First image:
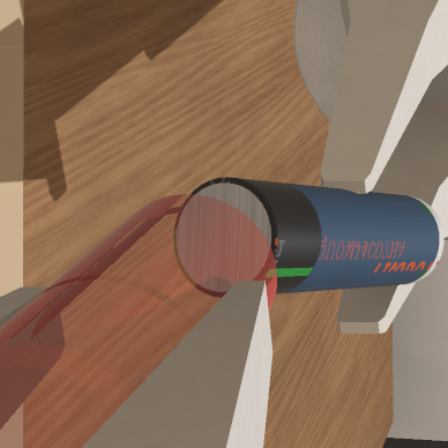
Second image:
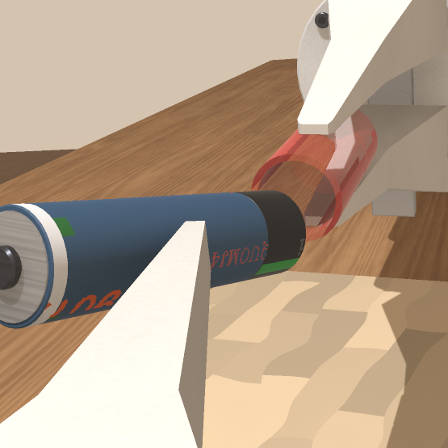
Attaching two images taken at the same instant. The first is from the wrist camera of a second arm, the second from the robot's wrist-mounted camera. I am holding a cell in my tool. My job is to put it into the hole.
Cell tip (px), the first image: (222, 237)
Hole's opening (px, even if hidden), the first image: (194, 273)
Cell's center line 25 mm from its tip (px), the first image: (327, 238)
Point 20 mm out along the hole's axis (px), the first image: (244, 215)
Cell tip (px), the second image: (272, 231)
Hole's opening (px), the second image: (296, 198)
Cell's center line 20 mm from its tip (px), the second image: (191, 242)
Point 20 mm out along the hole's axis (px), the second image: (263, 243)
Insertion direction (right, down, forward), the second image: [0.16, -0.31, 0.94]
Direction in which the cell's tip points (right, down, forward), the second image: [0.48, 0.00, 0.88]
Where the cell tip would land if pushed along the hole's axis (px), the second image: (294, 202)
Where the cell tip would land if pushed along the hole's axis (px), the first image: (187, 278)

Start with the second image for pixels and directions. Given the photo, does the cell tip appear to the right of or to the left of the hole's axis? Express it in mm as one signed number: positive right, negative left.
-0.5

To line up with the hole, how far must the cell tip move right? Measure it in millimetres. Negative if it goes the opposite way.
0.5

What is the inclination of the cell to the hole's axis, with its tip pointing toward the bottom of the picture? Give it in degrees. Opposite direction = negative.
16

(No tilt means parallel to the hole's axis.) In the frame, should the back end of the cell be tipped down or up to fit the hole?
down

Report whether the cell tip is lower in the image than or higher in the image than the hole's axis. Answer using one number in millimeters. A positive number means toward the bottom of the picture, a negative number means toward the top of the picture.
0.8

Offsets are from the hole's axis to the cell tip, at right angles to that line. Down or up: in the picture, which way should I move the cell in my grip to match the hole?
up

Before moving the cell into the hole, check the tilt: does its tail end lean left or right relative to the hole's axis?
Left

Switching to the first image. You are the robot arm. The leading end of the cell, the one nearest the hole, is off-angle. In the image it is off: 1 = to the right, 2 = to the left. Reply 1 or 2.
2

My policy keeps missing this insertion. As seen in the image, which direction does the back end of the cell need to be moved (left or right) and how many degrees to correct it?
Left, 18 degrees
